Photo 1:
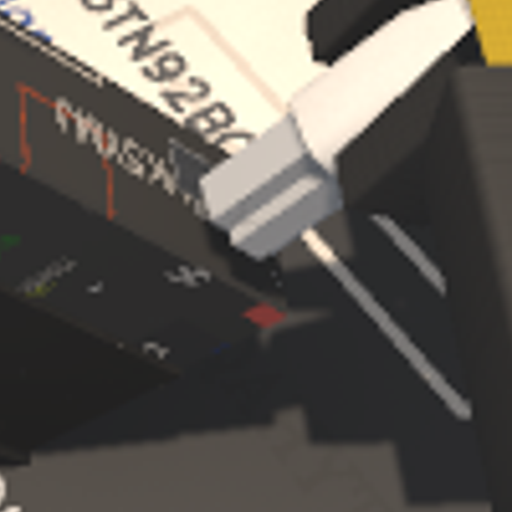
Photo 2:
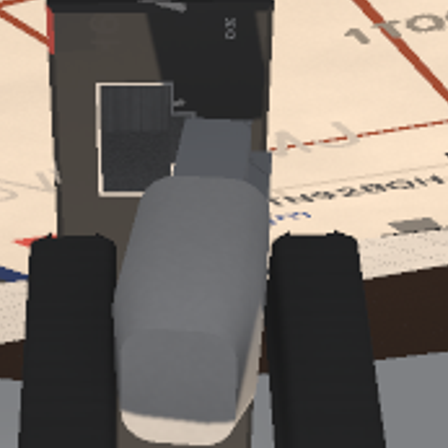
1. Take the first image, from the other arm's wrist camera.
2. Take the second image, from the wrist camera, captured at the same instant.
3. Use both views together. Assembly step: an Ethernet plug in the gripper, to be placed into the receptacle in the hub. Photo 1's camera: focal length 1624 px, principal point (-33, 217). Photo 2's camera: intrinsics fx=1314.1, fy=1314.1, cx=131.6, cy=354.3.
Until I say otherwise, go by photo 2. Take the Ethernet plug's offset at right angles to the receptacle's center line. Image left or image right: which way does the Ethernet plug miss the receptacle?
Image right

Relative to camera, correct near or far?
Near

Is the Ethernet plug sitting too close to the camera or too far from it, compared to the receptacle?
Too far

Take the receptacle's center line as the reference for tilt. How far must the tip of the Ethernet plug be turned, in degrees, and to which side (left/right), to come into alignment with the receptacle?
8 degrees, left

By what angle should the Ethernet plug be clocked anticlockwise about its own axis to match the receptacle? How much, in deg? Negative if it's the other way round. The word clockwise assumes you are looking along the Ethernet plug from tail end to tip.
0
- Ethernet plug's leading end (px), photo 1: (234, 218)
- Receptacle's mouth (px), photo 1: (206, 183)
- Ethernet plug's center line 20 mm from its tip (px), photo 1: (365, 125)
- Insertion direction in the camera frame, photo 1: [-0.69, 0.44, 0.58]
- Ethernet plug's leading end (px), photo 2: (217, 170)
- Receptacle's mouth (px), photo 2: (135, 140)
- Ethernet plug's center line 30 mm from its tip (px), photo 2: (187, 335)
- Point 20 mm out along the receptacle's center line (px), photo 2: (135, 237)
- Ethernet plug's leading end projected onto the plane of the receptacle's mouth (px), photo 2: (215, 151)
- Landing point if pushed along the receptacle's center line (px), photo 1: (207, 233)
